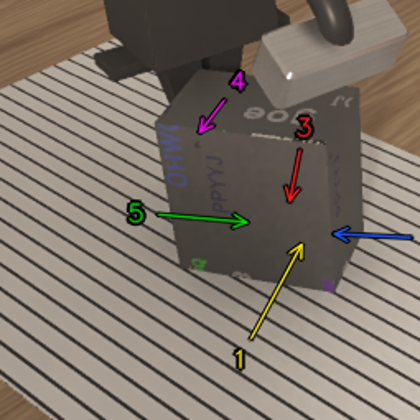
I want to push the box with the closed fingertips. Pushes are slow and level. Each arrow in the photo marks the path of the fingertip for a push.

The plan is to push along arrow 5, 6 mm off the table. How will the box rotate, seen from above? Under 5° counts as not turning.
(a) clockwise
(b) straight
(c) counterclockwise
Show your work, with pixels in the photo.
The push goes from (158, 214) to (246, 222).
In the photo, it goes mostly right.
The center of mass is at (266, 180). Projected to the push's height, it's at (272, 238).
The push's line passes above the center of mass.
Pushing right, above the center of mass, turns it clockwise.
Answer: a
